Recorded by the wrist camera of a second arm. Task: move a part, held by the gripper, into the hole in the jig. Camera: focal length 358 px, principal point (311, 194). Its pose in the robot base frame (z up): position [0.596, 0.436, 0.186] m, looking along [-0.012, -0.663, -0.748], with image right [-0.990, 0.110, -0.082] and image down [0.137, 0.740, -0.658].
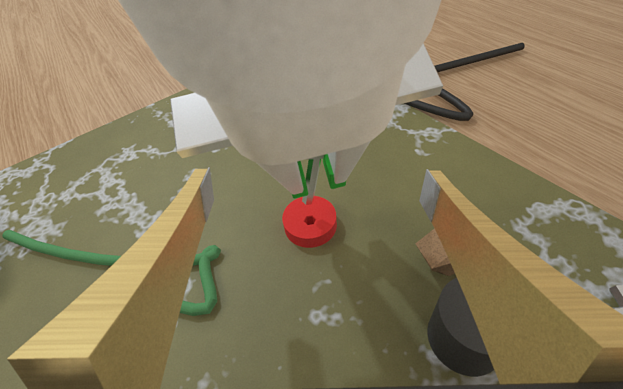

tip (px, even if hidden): (307, 201)
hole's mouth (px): (310, 220)
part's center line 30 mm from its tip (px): (314, 164)
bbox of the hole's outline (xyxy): [304, 215, 315, 224]
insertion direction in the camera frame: [0.08, 0.66, 0.75]
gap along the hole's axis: 12.8 mm
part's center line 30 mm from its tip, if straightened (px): (302, 165)
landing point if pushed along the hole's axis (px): (309, 214)

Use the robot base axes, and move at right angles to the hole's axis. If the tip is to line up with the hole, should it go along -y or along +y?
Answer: +y

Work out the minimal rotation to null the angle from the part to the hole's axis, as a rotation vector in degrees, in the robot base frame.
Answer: [0, 12, 0]

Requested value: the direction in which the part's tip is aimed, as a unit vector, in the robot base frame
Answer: [0.20, 0.00, -0.98]

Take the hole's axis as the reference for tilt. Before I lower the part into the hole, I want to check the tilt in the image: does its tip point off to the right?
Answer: No

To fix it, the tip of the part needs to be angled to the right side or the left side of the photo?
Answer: It needs to be angled to the right side.

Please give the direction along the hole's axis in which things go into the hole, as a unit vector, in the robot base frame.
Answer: [0.00, 0.00, -1.00]

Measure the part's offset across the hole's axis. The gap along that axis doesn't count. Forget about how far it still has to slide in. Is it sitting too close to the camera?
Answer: No

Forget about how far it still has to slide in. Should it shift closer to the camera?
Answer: Yes

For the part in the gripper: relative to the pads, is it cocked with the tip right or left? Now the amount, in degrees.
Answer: left, 16 degrees
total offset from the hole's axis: 4.5 mm
